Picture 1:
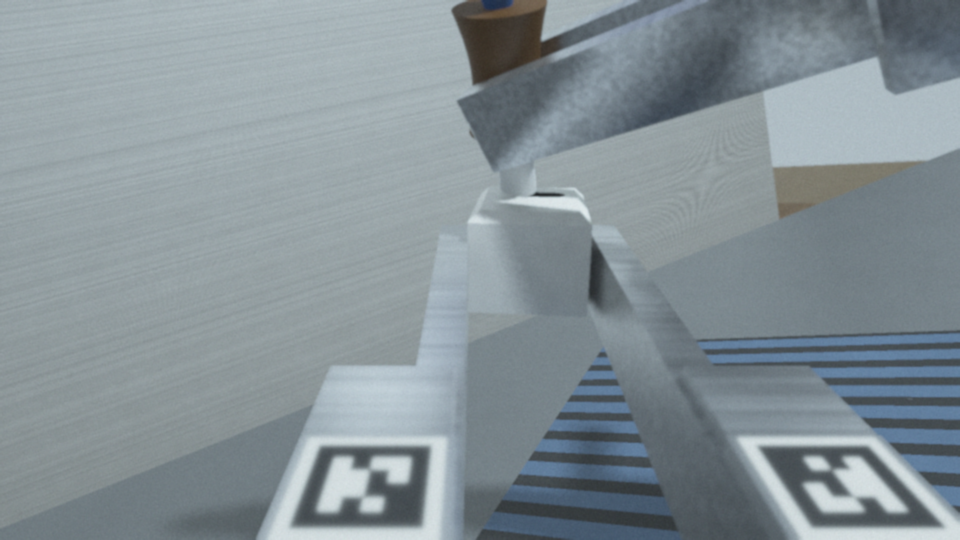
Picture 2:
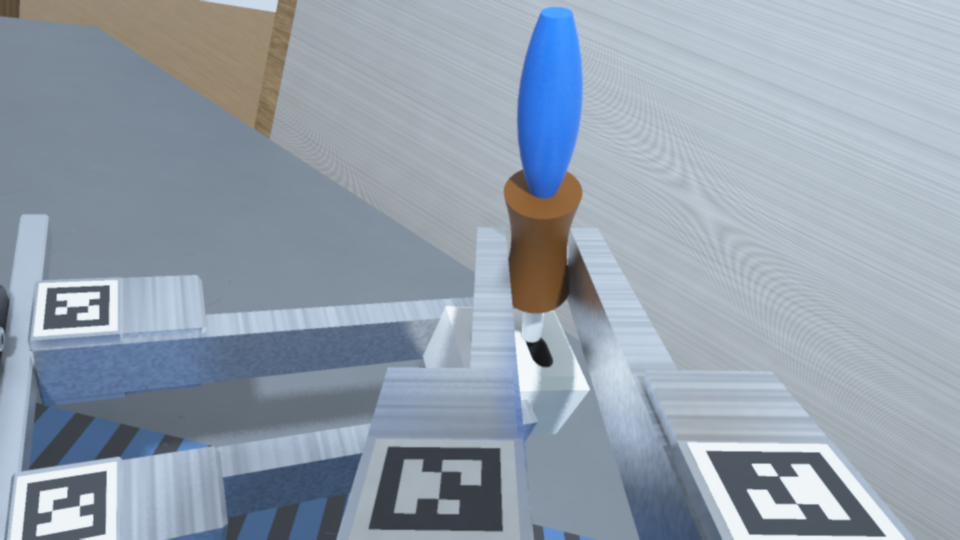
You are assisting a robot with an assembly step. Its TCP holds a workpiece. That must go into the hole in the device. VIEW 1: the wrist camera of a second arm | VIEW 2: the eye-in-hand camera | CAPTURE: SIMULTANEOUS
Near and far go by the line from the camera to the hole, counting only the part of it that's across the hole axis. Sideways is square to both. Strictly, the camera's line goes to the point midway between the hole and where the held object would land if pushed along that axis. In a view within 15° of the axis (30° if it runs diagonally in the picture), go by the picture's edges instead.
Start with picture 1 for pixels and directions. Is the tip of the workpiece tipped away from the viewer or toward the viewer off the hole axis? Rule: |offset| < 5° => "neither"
Away
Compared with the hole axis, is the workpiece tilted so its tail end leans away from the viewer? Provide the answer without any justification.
No
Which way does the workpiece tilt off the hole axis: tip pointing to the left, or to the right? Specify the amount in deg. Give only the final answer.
6° right
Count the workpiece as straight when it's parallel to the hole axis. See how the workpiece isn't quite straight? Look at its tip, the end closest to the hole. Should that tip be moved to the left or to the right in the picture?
Left
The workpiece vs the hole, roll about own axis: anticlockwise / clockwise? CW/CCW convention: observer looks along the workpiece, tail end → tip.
Clockwise
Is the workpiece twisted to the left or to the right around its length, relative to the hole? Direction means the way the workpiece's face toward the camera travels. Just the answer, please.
Left
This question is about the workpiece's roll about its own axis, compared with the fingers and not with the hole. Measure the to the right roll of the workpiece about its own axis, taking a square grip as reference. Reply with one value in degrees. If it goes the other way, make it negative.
-10
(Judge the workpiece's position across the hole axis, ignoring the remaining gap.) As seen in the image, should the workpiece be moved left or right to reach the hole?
Right
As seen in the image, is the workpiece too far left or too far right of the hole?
Too far left
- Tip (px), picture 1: (518, 190)
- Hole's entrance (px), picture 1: (543, 194)
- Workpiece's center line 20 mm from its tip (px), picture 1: (510, 115)
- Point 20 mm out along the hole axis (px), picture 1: (546, 112)
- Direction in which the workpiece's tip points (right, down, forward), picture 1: [0.13, 0.80, 0.58]
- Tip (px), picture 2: (532, 329)
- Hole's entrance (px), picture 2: (539, 350)
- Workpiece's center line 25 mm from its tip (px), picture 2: (537, 258)
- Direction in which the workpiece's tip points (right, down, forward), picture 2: [0.00, 0.76, 0.65]
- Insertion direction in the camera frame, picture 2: [-0.34, 0.71, 0.62]
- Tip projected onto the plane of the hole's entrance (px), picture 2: (530, 332)
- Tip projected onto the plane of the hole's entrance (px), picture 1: (518, 194)
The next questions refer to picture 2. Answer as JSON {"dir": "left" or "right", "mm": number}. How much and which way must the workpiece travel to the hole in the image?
{"dir": "right", "mm": 4.5}
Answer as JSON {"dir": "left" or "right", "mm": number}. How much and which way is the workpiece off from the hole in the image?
{"dir": "left", "mm": 4.5}
